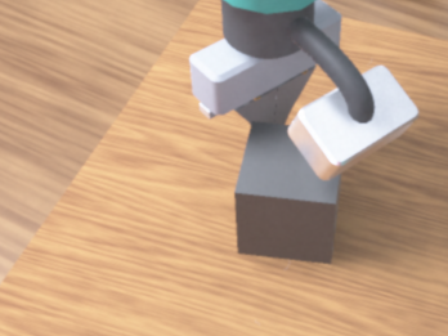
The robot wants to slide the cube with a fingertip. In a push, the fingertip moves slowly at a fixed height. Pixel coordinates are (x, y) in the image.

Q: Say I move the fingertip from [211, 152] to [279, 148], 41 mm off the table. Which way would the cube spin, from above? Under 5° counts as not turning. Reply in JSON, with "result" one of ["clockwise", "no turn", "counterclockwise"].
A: {"result": "clockwise"}

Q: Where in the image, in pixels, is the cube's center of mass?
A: [291, 192]

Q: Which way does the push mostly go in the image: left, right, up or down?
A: right
